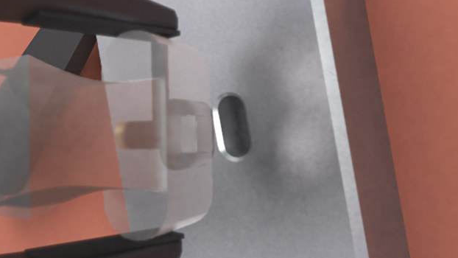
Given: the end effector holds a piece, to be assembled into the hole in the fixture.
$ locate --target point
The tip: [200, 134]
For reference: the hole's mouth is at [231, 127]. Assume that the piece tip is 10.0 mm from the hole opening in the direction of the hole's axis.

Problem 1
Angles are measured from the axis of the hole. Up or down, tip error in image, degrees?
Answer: Down 5°

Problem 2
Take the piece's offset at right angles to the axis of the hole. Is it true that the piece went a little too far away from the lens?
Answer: Yes

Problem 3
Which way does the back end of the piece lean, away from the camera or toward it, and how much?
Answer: Toward the camera, 7 degrees.

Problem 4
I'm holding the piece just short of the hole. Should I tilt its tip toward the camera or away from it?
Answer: Toward the camera.

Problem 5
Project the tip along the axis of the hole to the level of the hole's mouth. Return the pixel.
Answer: [222, 129]

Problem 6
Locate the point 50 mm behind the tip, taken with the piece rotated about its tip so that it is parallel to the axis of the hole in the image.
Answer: [19, 174]

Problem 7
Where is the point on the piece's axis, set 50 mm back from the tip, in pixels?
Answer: [42, 136]

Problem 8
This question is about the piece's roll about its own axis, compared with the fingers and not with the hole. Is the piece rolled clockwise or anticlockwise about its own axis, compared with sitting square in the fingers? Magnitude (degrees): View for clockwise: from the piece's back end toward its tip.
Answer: 0°

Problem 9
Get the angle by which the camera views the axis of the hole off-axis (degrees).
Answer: 30°

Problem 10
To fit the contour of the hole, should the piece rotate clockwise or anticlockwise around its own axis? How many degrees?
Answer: anticlockwise, 7°

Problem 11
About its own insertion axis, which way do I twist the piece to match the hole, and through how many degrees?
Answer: Counterclockwise, through 7 degrees.
